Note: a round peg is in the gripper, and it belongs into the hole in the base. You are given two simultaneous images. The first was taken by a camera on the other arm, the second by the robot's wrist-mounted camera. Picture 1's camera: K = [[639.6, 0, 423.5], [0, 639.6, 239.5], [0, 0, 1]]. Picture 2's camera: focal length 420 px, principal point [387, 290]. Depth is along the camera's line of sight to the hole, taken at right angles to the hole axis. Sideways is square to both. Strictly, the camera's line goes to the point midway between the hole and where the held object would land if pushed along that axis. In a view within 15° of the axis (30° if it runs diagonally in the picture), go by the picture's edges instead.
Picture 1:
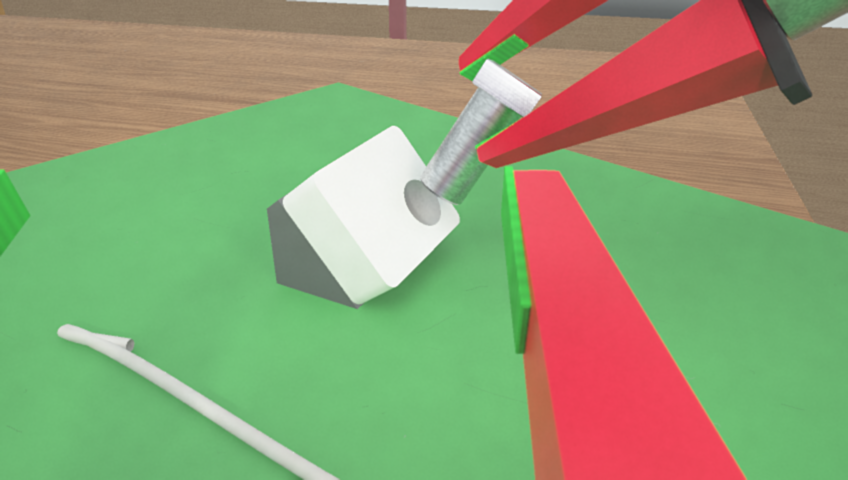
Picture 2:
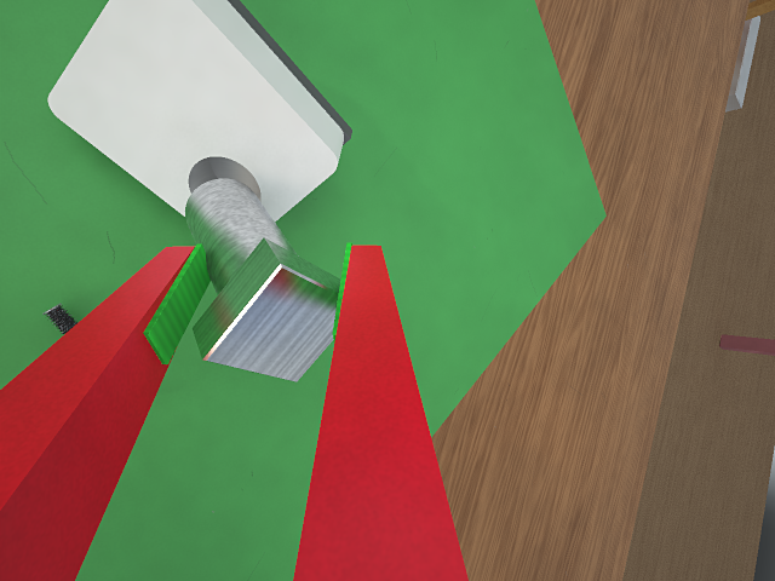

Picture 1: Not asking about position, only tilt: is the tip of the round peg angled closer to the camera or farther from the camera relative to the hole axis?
Closer
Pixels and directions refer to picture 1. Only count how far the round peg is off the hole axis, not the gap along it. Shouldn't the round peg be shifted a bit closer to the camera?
Yes
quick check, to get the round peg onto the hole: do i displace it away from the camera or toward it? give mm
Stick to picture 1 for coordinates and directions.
toward the camera, 2.7 mm
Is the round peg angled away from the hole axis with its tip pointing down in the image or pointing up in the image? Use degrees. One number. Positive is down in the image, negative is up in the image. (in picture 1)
24
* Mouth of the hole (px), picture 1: [422, 202]
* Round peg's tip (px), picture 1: [439, 191]
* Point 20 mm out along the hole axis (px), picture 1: [453, 183]
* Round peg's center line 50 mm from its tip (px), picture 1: [503, 97]
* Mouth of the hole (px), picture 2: [225, 190]
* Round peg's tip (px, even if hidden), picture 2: [222, 210]
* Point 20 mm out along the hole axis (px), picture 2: [204, 221]
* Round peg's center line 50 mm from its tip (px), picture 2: [275, 305]
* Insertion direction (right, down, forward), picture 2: [0.01, -0.64, 0.77]
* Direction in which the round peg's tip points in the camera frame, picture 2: [-0.50, -0.58, 0.64]
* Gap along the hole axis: 9.4 mm
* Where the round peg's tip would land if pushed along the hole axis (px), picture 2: [231, 196]
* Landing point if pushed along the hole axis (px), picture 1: [425, 200]
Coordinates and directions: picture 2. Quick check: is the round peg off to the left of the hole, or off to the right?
It's off to the right.
